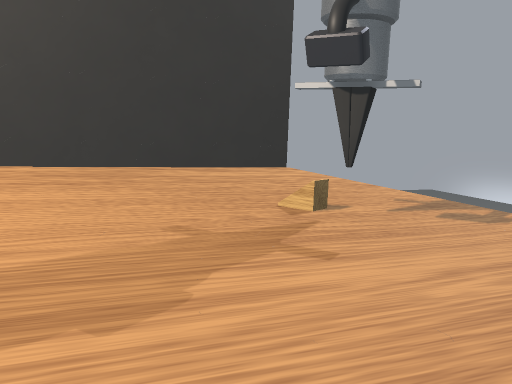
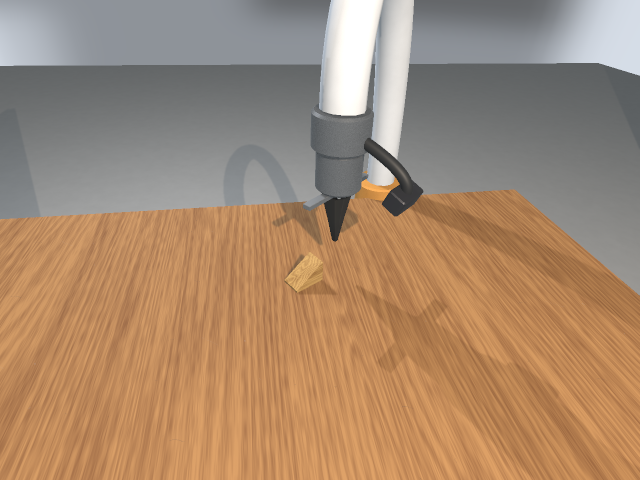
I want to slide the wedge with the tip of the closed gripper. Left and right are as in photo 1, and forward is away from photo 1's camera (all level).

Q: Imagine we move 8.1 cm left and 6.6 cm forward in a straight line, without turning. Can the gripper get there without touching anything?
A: Yes.
